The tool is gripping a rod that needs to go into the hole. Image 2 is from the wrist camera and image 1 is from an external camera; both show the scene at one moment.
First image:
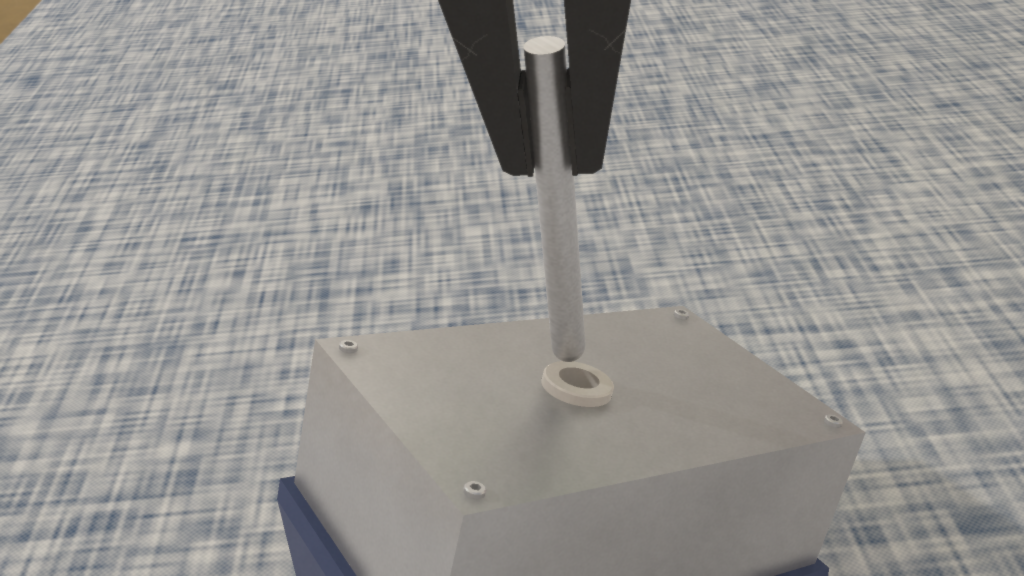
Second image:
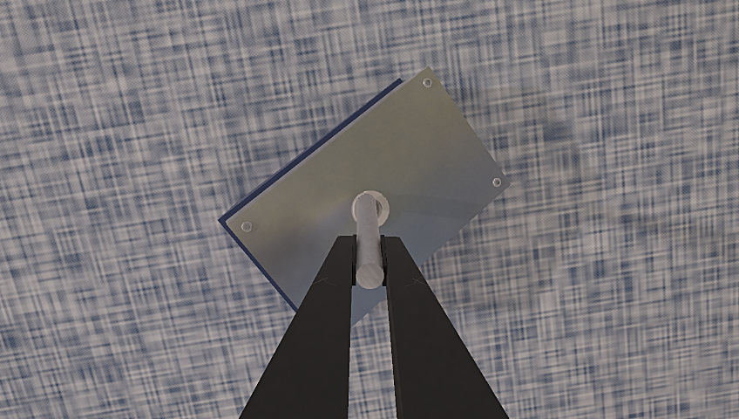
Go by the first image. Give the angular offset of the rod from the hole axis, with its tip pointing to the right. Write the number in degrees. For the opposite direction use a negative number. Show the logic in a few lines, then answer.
Tip at (569, 357)
50 mm back along its center line: (554, 168)
If it were straight, that would be at (622, 148)
The difference has a component of 59.1 px to the left
At about 4.91 px/mm, that's 59.1 / 4.91 = 12.0 mm
Its rear end leans asin(12.0 / 50) = 14° that way, so its tip points to the right
Final answer: 14

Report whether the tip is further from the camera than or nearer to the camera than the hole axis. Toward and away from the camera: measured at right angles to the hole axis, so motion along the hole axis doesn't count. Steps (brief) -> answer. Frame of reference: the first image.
The first image: tip at (569, 357), hole at (579, 377)
The second image: tip at (366, 200), hole at (371, 209)
Let g be the gap along the axis, d the offset away from the first image's camera, and s the offset to the right in the first image
s ≈ -3.2 mm
In the first image it looks 3.8 mm out along the axis: 0.89 g + 0.45 d = 3.8
In the second image it looks -3.7 mm across the axis (down is positive): -1.0 d = -3.7
Solving: g = 2.4 mm, d = 3.7 mm
Final answer: Further

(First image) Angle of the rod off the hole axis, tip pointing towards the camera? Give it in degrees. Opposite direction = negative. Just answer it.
-17

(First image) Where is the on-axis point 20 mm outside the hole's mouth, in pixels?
(599, 297)

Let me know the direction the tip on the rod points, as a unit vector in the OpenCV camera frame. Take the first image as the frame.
[0.09, 0.79, 0.61]

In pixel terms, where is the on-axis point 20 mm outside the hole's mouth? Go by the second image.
(386, 210)

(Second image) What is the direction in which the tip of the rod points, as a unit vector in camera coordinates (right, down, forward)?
[-0.02, -0.29, 0.96]

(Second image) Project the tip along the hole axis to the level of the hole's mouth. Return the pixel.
(364, 200)

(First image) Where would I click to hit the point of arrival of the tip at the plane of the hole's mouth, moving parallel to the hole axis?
(567, 367)
